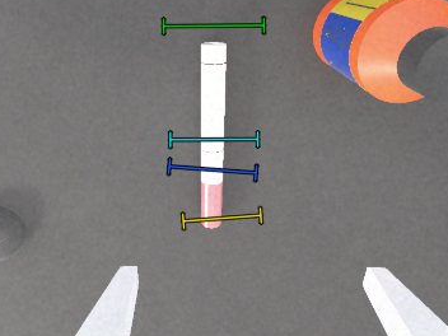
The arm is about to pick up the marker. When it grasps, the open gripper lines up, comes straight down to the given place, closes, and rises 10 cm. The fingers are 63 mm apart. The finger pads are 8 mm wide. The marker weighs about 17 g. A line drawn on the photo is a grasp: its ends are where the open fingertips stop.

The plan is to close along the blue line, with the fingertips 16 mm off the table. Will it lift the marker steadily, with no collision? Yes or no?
No
